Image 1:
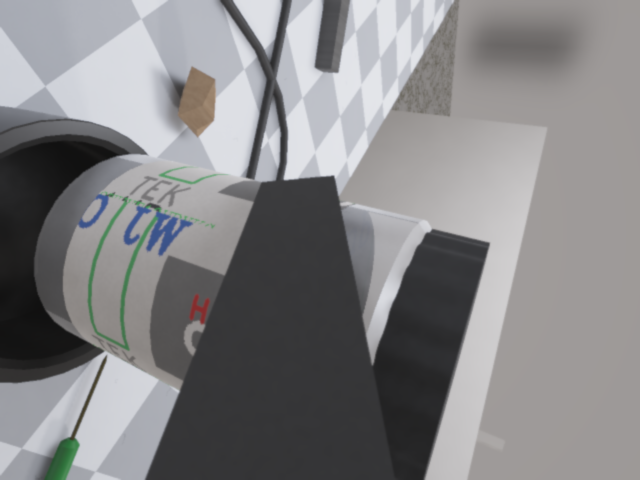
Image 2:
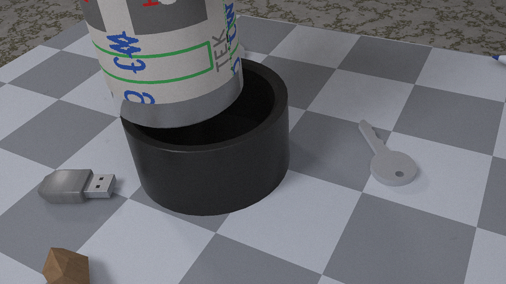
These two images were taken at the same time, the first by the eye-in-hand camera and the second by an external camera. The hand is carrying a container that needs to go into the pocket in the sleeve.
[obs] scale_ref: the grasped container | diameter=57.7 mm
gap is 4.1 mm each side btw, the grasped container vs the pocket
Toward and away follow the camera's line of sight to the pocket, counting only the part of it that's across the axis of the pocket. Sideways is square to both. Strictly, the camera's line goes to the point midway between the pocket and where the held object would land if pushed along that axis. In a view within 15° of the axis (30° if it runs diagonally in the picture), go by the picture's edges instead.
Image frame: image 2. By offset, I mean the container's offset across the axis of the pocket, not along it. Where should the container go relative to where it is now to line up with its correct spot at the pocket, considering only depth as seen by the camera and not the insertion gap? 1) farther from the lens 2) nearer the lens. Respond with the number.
1
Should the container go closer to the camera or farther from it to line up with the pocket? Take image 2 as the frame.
Farther
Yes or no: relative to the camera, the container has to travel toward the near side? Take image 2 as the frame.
No
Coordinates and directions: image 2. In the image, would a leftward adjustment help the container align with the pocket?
No
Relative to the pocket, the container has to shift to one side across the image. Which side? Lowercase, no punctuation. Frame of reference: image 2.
right
